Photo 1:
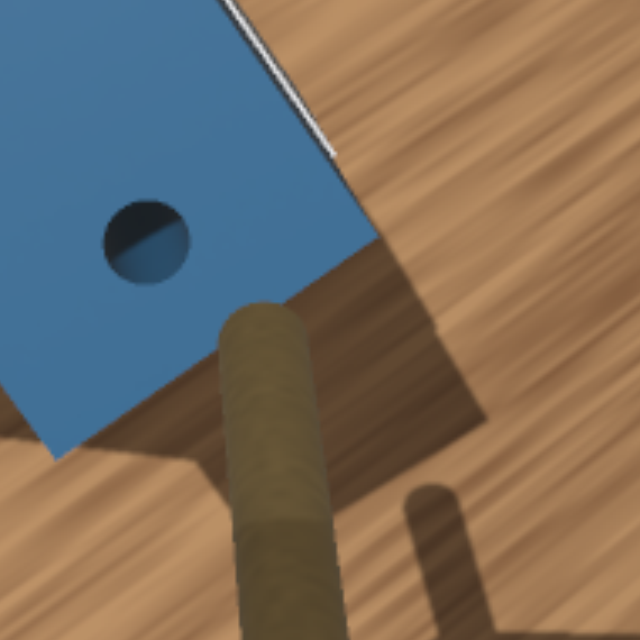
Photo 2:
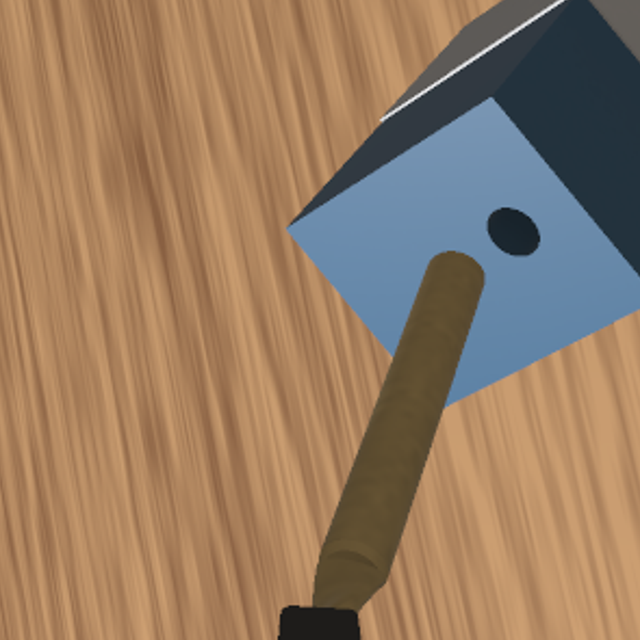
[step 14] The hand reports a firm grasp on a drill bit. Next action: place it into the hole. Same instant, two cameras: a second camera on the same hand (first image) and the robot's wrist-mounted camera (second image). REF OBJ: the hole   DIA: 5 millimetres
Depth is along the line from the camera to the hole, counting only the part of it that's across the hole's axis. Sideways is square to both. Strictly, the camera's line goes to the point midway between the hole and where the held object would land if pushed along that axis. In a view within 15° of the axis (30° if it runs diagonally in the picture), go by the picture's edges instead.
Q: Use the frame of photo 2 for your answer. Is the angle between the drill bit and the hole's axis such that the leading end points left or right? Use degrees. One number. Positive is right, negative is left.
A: -11

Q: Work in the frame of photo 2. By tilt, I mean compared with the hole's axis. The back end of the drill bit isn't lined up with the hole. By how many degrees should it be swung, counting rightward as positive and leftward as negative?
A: -11°

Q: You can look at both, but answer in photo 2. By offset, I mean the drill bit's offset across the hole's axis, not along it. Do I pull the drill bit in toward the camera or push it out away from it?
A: Push it out away from the camera, 5.0 mm.

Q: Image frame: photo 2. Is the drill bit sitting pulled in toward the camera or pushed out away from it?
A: Pulled in toward the camera, 5.0 mm.
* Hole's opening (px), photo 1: [146, 242]
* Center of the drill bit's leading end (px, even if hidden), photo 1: [262, 338]
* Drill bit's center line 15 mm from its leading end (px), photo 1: [278, 486]
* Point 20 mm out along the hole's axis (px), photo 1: [176, 344]
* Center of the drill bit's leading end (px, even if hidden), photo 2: [457, 271]
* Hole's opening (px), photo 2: [513, 232]
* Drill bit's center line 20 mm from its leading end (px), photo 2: [397, 441]
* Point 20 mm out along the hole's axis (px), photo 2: [414, 366]
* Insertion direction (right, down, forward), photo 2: [0.45, -0.43, 0.78]
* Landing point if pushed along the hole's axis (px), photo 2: [523, 183]
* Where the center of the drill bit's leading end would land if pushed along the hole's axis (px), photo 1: [235, 269]
